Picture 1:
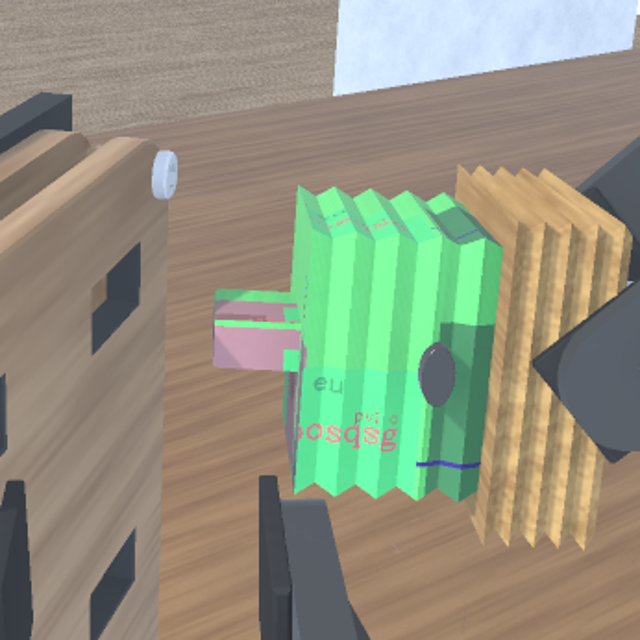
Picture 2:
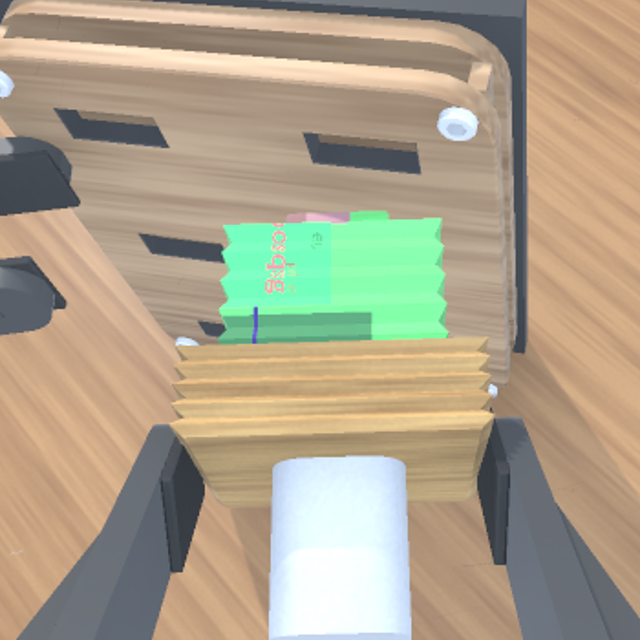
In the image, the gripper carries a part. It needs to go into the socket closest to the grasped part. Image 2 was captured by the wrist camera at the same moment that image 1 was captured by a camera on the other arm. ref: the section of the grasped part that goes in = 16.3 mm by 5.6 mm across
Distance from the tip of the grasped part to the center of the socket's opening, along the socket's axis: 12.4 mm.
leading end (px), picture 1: [213, 326]
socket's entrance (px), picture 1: [117, 296]
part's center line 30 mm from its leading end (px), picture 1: [468, 339]
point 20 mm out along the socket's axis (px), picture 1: [280, 316]
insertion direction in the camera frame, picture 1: [-0.97, -0.13, 0.21]
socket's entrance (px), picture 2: [362, 153]
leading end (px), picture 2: [338, 221]
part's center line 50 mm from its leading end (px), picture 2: [340, 523]
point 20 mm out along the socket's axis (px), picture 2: [333, 256]
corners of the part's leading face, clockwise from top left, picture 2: [288, 213], [385, 210], [386, 228], [292, 231]
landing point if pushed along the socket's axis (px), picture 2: [355, 159]
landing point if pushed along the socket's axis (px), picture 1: [113, 313]

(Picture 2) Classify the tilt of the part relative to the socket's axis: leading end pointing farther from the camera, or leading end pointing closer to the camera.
farther

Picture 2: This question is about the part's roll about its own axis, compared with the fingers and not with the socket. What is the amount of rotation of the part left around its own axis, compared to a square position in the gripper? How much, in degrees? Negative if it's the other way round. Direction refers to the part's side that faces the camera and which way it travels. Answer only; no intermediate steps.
+1

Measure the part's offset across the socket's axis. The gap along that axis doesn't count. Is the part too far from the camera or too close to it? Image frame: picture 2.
Too far from the camera, by 2.1 mm.

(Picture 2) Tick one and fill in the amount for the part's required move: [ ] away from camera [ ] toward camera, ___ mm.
Toward camera, 2.1 mm

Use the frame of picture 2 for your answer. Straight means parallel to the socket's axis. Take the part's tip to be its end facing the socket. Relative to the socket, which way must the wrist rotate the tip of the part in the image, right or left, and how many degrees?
Right, 14 degrees

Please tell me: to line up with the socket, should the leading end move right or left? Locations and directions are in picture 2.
right

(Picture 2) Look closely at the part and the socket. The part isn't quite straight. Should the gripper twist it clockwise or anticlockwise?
anticlockwise

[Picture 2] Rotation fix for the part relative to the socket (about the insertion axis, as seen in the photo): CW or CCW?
CCW

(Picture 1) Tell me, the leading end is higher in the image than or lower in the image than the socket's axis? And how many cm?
lower, 0.21 cm

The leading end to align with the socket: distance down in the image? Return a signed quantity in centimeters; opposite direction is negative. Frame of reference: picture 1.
-0.21
